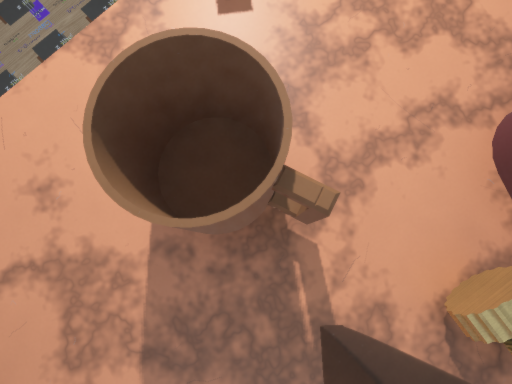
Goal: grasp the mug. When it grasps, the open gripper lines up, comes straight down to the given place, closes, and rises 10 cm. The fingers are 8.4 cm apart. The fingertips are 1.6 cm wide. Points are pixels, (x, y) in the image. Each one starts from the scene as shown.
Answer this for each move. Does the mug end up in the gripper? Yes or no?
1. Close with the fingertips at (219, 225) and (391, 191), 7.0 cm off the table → No
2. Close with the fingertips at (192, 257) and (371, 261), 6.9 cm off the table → No
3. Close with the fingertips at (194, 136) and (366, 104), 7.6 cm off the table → Yes
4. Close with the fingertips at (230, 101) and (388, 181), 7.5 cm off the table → Yes
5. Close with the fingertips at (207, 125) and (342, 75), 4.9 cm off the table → Yes
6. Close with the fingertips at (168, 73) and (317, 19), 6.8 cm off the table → No
